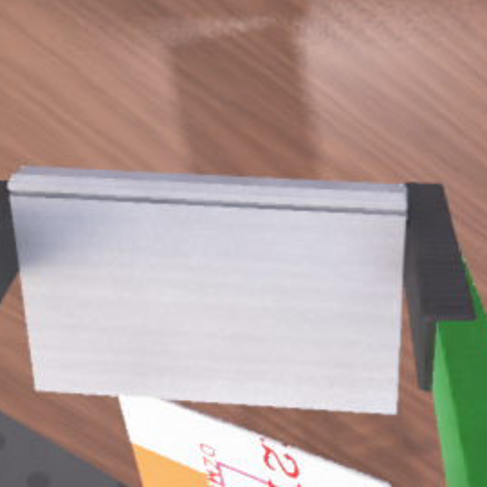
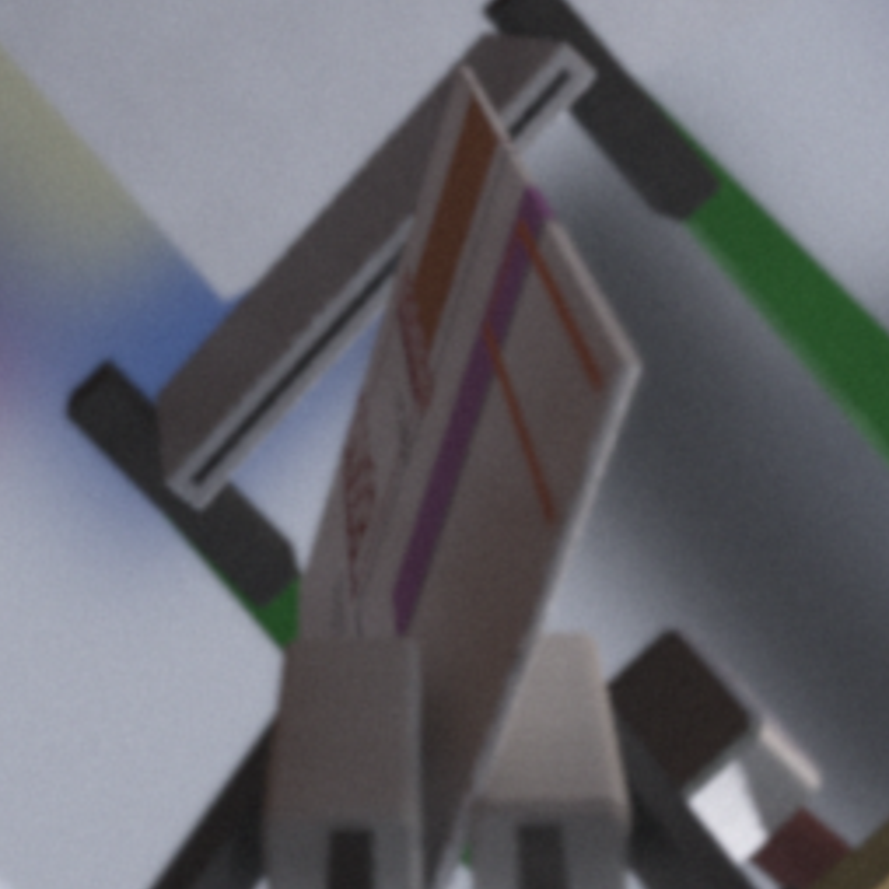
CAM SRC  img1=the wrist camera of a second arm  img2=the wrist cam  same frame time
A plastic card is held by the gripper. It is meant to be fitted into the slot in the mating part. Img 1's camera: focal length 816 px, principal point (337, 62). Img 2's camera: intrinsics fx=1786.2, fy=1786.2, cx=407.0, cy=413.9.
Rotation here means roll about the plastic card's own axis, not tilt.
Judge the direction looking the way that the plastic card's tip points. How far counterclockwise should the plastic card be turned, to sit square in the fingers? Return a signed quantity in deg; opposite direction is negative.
19
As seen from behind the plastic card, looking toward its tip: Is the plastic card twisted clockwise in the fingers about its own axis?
yes
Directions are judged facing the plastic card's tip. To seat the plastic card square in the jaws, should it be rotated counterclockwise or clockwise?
clockwise
